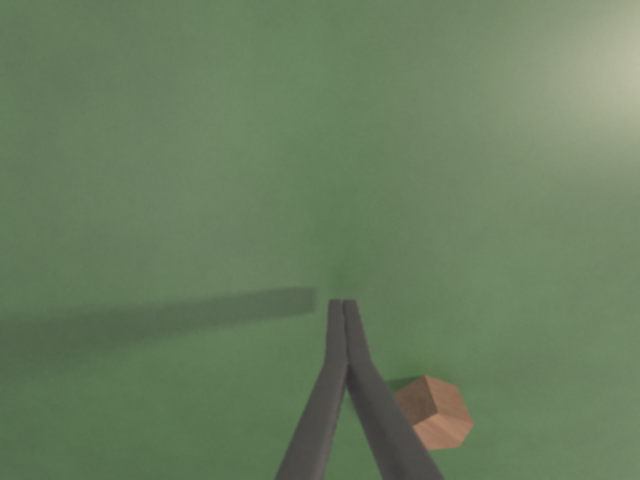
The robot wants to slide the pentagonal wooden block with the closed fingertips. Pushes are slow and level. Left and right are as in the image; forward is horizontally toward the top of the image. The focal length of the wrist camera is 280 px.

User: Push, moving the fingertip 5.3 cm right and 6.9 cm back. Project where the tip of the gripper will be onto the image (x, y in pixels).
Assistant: (437, 413)

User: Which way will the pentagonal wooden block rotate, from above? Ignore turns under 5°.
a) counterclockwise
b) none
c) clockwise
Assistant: c
